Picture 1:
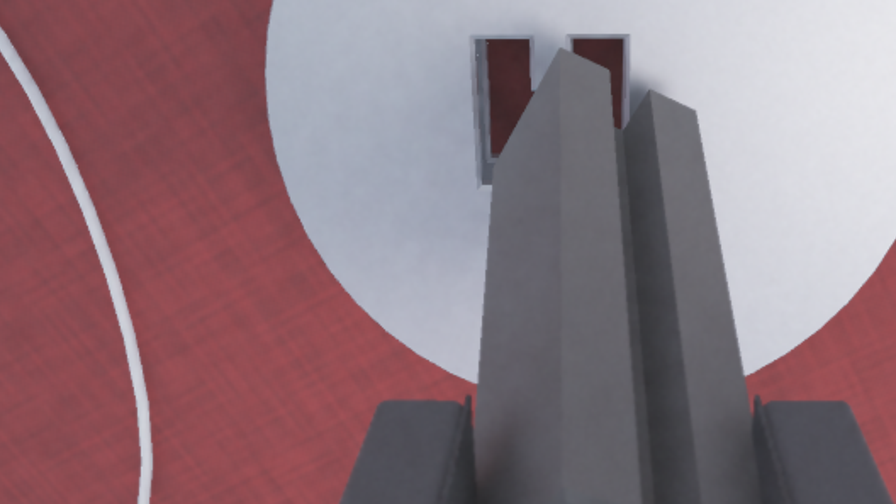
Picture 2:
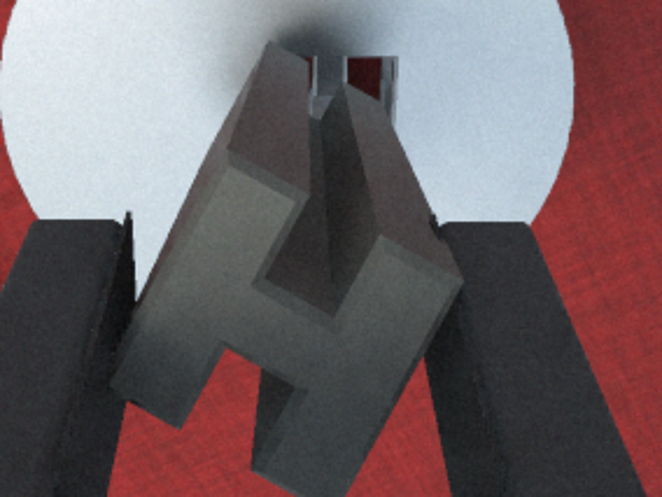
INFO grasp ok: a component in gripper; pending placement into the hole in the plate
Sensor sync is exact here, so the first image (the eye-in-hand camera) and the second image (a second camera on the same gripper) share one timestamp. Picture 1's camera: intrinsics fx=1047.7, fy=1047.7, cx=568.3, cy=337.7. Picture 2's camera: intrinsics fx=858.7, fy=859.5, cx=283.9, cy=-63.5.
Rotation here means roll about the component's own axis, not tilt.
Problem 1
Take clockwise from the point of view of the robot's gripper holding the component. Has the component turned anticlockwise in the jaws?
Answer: No
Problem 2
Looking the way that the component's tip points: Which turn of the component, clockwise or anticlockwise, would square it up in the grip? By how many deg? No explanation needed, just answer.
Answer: 28.3° anticlockwise
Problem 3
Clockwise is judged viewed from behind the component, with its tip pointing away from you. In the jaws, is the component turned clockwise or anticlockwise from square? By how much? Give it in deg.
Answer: 28.3° clockwise
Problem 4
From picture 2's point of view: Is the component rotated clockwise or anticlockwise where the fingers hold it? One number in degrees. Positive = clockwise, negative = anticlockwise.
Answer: 28.3
